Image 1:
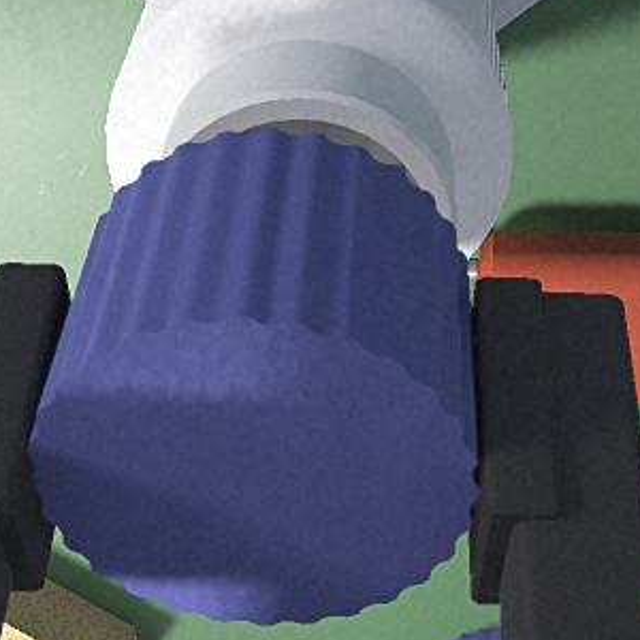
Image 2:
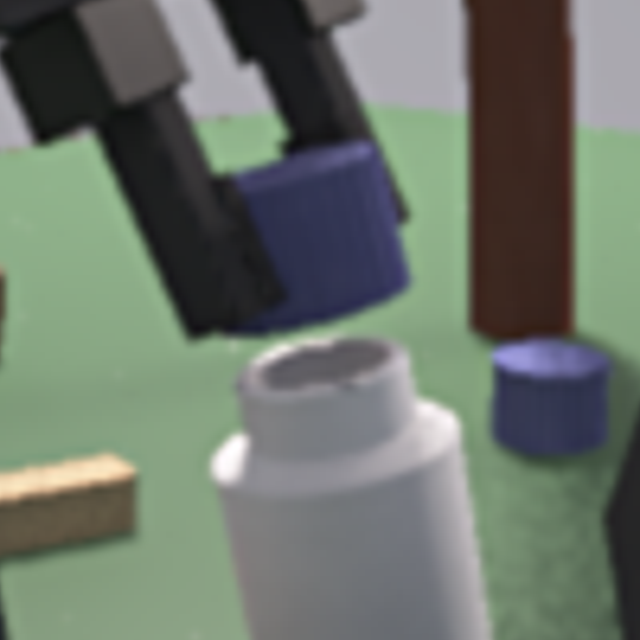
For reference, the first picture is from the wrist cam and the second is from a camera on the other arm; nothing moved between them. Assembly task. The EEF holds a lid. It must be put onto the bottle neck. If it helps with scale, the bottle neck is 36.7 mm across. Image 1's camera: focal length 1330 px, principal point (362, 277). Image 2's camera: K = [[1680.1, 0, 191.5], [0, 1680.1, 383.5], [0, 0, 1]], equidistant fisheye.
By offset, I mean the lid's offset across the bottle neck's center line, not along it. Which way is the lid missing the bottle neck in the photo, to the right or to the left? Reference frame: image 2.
It's missing it to the right.

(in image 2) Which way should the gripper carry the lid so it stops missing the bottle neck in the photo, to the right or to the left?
It should carry it to the left.

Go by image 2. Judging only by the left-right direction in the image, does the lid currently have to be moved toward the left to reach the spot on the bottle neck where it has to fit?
Yes

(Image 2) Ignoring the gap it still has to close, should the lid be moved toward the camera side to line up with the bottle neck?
Yes

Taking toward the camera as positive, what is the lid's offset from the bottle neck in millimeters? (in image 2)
-2 mm

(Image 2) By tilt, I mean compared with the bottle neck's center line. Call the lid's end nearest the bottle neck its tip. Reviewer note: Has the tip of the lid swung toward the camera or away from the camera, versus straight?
The tip has swung 4° toward the camera.

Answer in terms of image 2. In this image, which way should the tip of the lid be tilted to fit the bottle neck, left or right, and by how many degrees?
Left, 4 degrees

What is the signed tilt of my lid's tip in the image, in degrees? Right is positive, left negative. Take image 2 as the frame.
4°

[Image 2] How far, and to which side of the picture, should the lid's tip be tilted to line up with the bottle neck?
4° to the left
